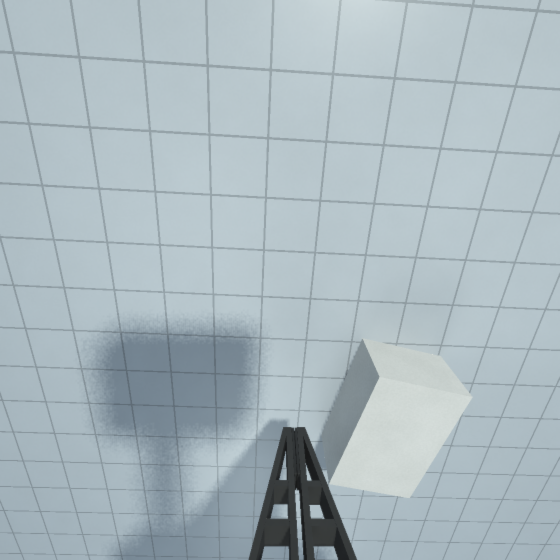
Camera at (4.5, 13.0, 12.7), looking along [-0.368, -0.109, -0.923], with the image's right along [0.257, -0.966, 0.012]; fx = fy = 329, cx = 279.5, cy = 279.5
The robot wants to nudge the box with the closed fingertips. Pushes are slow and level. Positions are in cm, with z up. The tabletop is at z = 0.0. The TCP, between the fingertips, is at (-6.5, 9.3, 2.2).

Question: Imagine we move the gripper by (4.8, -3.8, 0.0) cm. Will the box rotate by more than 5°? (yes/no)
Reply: yes
